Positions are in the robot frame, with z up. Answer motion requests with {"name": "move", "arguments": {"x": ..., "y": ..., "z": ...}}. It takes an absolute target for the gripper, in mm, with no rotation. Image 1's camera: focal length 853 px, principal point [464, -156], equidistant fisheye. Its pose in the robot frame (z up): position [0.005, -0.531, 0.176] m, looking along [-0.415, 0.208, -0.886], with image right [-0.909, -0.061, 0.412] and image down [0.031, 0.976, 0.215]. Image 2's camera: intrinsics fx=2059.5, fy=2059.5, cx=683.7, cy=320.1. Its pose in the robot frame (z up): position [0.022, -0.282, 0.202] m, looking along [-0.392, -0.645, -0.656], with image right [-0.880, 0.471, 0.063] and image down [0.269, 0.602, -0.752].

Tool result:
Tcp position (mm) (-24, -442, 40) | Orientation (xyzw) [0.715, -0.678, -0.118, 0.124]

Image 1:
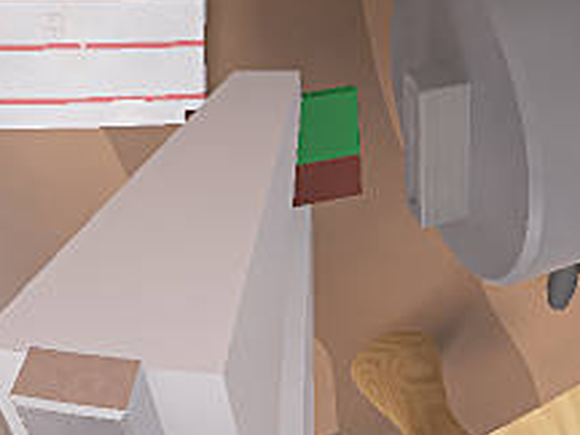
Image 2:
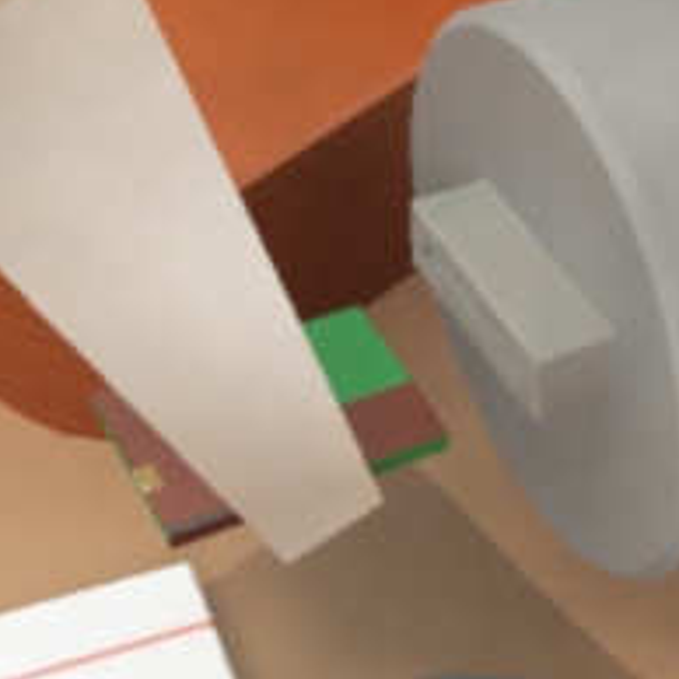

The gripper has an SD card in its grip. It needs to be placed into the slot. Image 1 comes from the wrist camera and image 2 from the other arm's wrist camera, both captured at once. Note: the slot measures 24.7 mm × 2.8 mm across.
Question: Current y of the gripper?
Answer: -442
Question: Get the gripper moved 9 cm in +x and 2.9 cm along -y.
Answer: {"name": "move", "arguments": {"x": 66, "y": -471, "z": 40}}
